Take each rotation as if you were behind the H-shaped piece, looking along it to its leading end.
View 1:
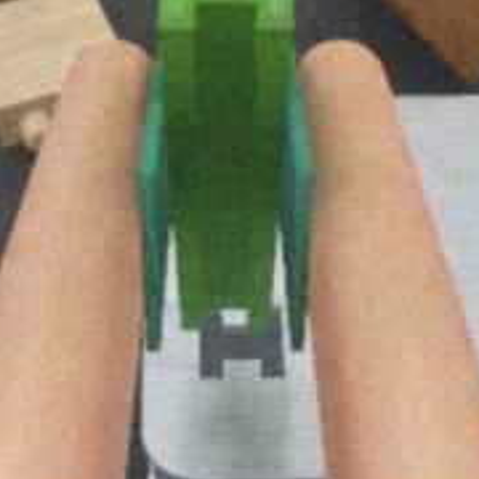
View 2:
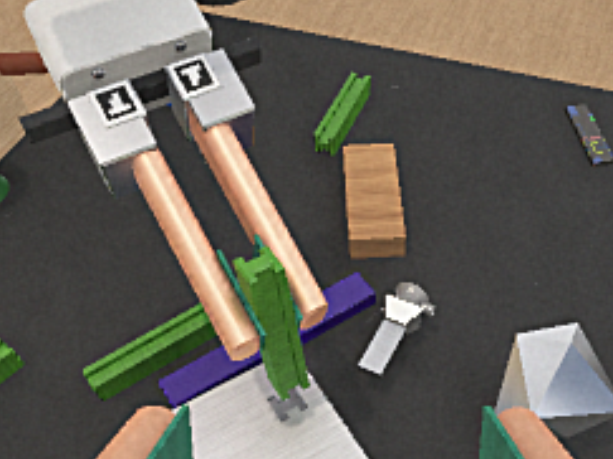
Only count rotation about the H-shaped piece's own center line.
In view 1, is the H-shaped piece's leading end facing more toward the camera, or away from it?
away
